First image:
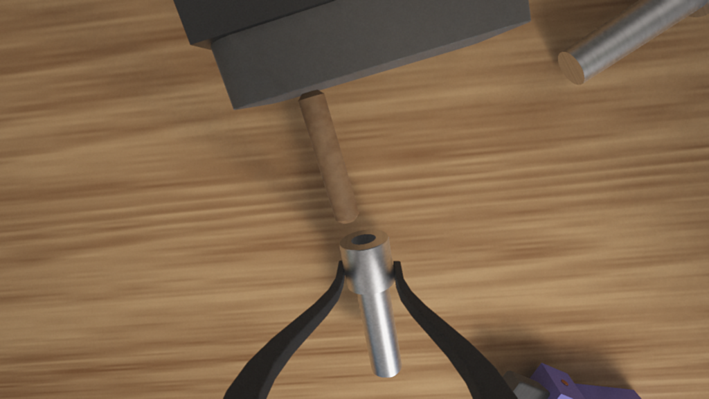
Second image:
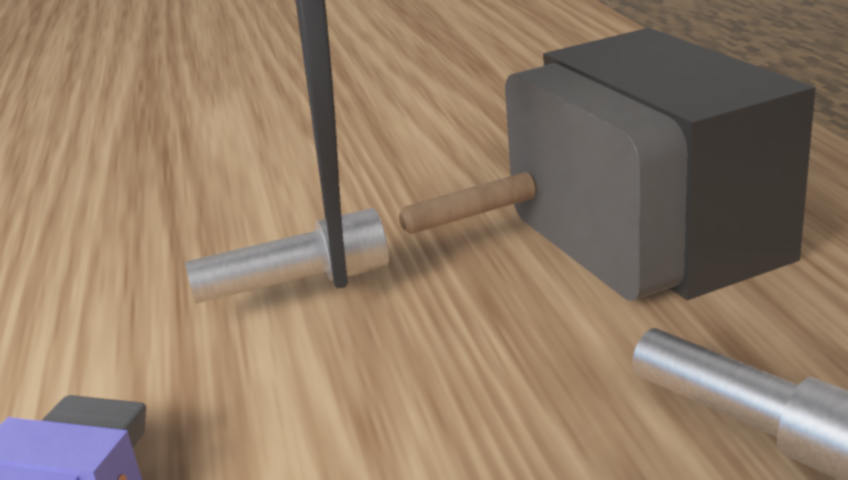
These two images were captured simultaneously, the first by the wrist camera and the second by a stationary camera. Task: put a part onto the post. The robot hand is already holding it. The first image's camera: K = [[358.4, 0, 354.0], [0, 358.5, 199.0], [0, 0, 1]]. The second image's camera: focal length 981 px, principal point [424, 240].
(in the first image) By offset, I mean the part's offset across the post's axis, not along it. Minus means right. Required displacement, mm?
3.8 mm
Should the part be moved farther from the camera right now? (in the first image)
No
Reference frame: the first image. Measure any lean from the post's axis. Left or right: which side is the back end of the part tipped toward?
Left
